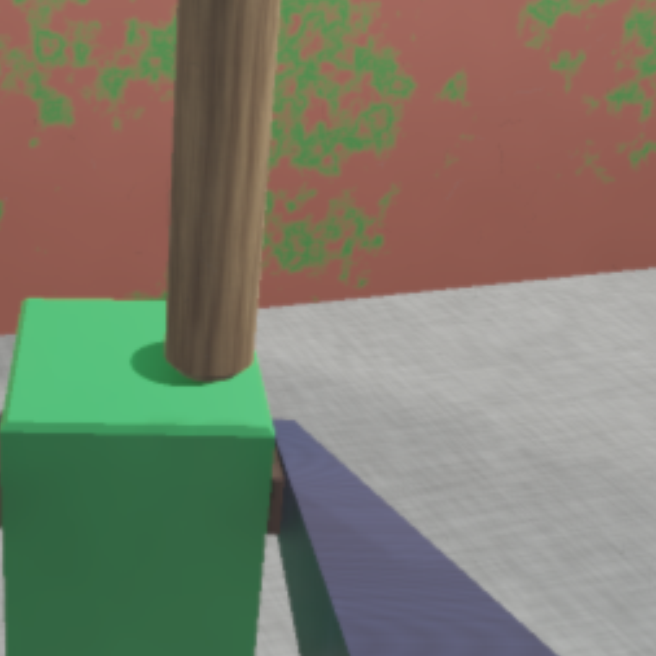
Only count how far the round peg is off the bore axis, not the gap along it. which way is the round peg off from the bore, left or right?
right

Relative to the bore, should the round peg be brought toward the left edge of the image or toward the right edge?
It should be brought toward the left edge.

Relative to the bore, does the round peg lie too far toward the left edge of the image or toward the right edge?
It lies too far toward the right edge.

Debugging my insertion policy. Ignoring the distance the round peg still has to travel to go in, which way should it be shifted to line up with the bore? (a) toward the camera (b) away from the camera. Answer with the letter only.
b

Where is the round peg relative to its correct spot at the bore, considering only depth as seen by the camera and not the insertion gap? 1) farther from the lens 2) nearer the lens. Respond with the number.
2

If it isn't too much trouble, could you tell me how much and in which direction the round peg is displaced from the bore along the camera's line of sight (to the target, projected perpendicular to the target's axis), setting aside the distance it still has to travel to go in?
15 mm toward the camera
